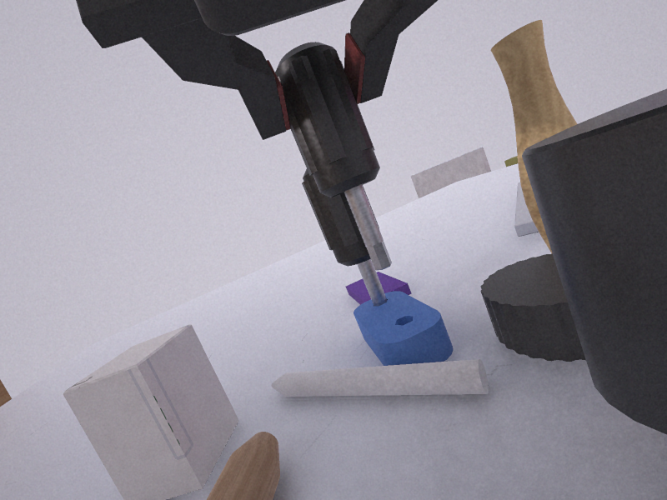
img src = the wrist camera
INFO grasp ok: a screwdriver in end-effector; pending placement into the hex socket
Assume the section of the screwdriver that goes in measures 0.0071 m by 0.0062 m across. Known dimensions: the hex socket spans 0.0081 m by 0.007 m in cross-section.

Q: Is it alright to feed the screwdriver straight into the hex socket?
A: Yes. It's lined up and straight, so guide it straight in.
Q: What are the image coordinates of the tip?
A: (384,267)
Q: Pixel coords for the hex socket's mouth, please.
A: (404,320)
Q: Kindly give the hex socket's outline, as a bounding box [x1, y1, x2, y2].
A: [395, 315, 413, 325]
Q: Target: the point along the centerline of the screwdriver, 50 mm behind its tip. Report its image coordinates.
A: (334,142)
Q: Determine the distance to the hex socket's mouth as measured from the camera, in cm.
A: 12.7 cm
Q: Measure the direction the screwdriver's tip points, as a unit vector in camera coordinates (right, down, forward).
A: [0.38, 0.92, 0.13]
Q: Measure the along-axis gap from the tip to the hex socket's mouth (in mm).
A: 23 mm
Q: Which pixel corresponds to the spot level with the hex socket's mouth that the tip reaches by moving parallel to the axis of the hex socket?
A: (404,320)
